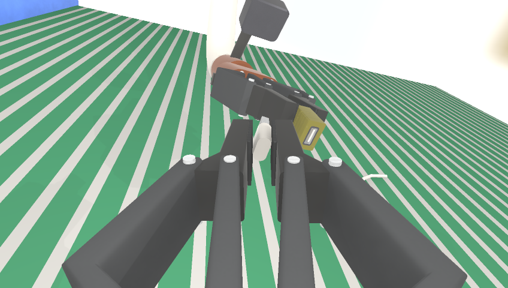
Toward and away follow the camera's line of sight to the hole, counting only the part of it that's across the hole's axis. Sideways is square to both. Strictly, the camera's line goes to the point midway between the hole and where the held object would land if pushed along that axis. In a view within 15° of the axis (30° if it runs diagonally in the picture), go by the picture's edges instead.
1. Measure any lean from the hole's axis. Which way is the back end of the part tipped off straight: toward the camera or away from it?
The back end is tipped toward the camera.
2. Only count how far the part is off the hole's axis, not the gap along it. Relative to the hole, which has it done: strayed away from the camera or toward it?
toward
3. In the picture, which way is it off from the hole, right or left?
left
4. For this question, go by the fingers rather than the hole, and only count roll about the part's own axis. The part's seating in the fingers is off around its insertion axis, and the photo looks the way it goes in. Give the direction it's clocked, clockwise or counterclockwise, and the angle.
clockwise, 18°
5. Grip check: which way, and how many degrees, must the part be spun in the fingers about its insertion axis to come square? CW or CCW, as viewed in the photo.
CCW 18°
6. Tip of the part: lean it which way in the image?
Left
